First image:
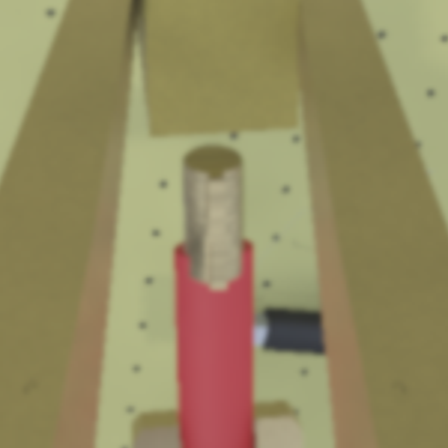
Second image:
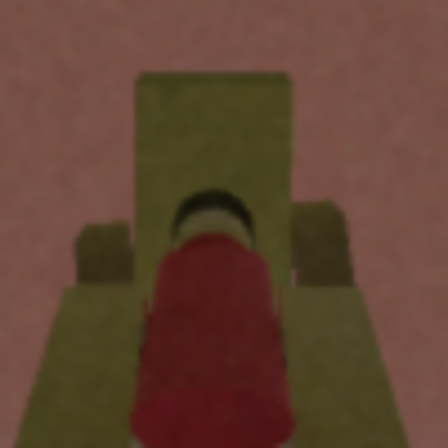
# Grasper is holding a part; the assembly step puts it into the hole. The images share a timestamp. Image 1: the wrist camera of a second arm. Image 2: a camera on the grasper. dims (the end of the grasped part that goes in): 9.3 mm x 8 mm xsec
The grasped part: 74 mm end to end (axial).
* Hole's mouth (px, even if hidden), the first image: (211, 81)
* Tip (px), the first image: (212, 158)
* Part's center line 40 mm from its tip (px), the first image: (215, 408)
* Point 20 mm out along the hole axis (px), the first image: (213, 217)
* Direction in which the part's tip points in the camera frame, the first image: [-0.01, -0.94, -0.35]
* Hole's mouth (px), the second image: (213, 230)
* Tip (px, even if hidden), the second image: (212, 246)
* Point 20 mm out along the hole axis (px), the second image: (212, 260)
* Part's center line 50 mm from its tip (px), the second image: (212, 347)
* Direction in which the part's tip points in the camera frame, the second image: [-0.01, -0.17, 0.99]
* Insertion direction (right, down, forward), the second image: [-0.01, -0.17, 0.99]
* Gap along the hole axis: 11.2 mm
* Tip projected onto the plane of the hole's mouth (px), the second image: (213, 230)
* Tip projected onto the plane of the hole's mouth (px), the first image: (211, 81)
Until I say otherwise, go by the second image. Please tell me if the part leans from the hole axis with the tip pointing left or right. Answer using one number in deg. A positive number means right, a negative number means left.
0
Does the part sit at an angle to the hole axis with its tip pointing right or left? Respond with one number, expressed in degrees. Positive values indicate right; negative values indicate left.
0
